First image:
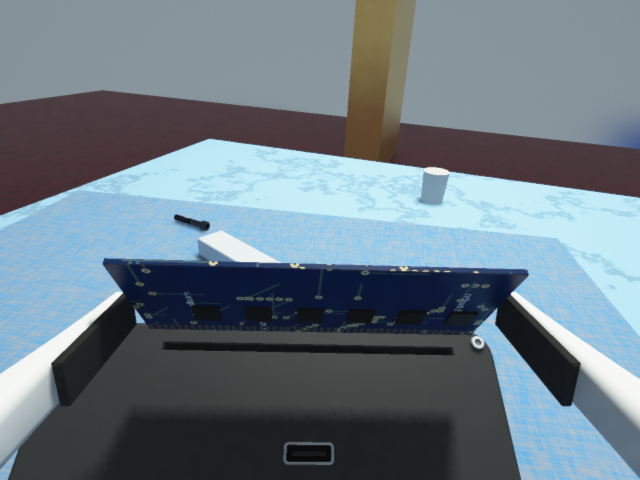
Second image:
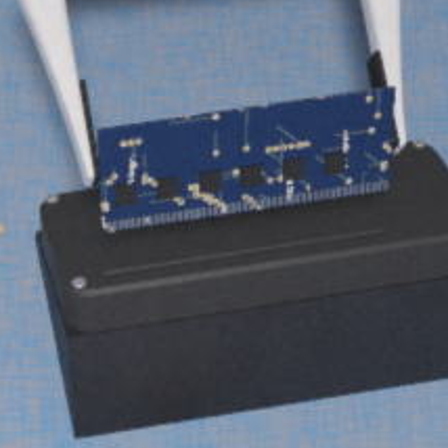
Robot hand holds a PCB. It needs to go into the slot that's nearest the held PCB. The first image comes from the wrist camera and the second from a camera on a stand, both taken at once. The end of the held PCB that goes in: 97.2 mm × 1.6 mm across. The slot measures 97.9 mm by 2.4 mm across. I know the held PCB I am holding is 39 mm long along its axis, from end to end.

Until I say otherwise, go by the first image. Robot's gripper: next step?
It's lined up and straight, so push it straight in.
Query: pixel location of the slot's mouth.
(309, 348)
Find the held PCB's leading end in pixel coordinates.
(312, 329)
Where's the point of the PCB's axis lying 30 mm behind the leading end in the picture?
(318, 283)
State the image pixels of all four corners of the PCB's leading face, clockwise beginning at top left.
(159, 324), (461, 330), (462, 335), (158, 329)
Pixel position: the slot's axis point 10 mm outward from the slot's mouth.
(311, 338)
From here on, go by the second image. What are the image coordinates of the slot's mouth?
(246, 253)
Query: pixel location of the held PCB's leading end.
(246, 210)
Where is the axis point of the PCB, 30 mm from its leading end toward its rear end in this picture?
(247, 131)
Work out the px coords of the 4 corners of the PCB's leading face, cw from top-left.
(109, 229), (379, 188), (381, 191), (110, 231)
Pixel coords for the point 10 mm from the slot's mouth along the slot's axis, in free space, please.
(246, 228)
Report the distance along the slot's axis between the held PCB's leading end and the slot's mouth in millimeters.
17.3 mm
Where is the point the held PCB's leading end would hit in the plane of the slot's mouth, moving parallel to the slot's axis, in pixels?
(245, 253)
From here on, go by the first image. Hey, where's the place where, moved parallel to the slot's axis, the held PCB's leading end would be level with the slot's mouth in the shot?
(310, 349)
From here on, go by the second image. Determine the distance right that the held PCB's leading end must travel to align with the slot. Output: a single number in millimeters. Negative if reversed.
0.2
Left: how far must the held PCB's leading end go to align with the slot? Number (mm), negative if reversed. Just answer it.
-0.2
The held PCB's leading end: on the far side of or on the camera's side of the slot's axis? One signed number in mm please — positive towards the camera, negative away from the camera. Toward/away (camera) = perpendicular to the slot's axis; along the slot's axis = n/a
-0.1
